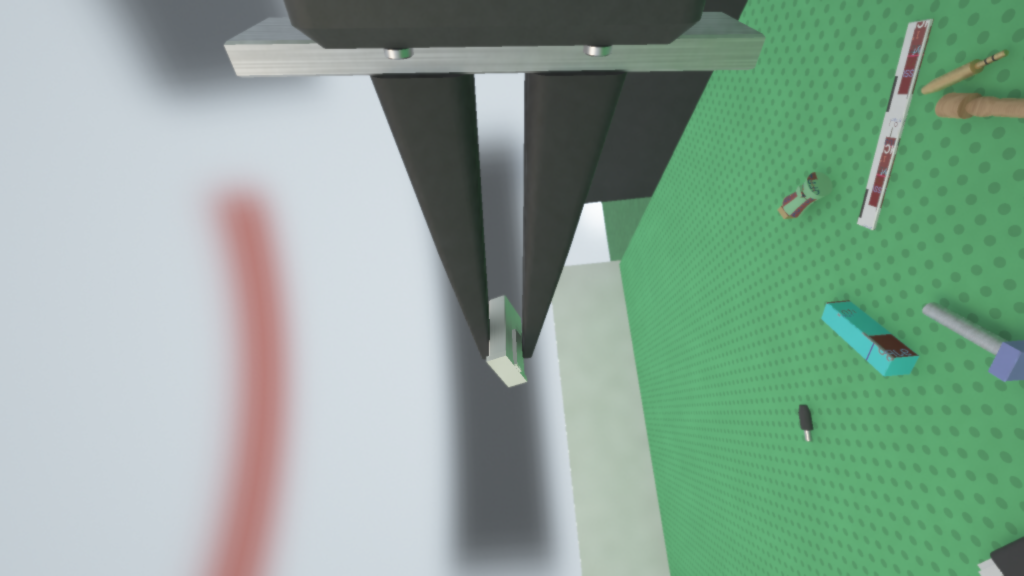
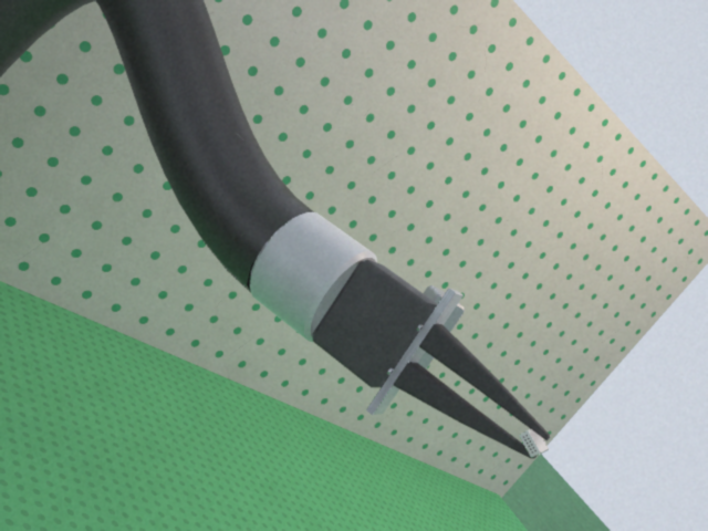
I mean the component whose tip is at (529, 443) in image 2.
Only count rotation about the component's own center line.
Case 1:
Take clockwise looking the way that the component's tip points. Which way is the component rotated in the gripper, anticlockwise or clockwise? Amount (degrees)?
25 degrees anticlockwise
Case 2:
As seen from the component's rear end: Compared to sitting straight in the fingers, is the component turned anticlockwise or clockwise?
Anticlockwise
